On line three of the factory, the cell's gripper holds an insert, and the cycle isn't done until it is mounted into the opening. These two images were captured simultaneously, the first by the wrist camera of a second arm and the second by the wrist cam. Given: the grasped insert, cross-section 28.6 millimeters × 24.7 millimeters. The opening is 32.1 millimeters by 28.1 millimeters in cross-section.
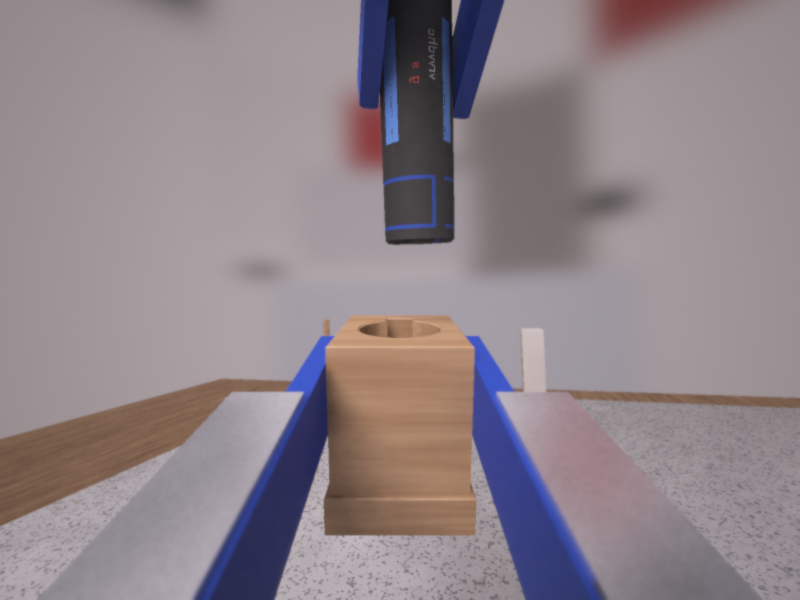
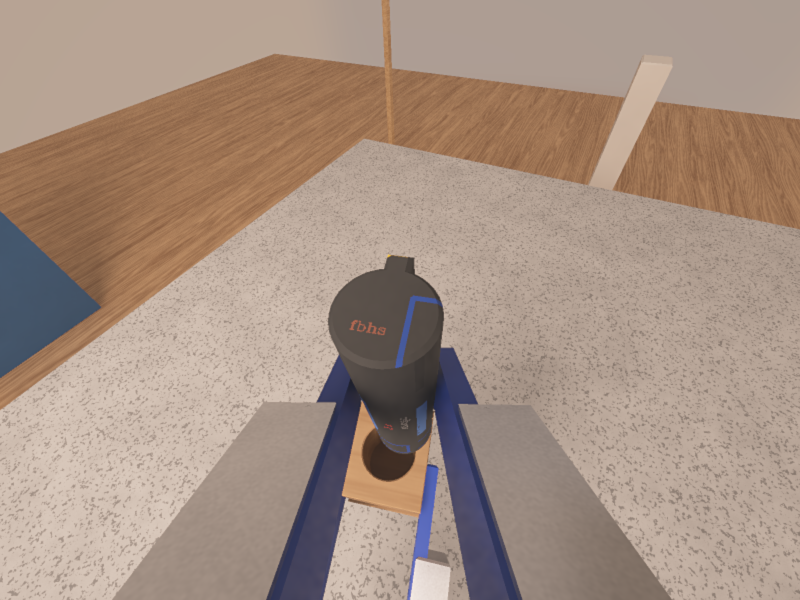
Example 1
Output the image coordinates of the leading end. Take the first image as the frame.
(419, 243)
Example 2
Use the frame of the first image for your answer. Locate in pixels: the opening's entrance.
(399, 327)
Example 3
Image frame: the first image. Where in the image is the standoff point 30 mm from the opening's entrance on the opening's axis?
(399, 240)
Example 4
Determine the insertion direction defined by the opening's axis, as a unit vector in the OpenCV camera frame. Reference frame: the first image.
[0.00, 0.99, 0.13]
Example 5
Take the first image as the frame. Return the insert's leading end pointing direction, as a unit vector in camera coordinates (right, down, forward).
[0.03, 0.99, 0.13]
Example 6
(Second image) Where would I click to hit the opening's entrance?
(389, 450)
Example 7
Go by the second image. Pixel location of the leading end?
(404, 425)
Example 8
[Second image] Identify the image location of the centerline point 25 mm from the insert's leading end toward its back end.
(402, 410)
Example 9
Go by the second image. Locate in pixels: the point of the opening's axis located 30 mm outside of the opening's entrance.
(386, 439)
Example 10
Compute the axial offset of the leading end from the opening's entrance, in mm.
29.2
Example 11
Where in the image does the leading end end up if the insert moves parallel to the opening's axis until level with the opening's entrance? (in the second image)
(405, 438)
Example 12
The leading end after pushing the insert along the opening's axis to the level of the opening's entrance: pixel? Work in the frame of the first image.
(419, 323)
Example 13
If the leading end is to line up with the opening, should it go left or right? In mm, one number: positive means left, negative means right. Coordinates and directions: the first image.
6.9
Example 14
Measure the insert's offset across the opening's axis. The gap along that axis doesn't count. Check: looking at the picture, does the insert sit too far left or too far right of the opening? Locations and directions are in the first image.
Too far right
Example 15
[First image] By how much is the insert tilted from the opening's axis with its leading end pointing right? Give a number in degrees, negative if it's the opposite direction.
2
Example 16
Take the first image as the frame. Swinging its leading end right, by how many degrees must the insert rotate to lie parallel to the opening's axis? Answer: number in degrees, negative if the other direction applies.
-2
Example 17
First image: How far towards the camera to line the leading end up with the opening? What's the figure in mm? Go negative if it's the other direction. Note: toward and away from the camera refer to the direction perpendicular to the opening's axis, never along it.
7.8
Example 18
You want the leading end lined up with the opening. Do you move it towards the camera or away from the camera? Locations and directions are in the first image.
Towards
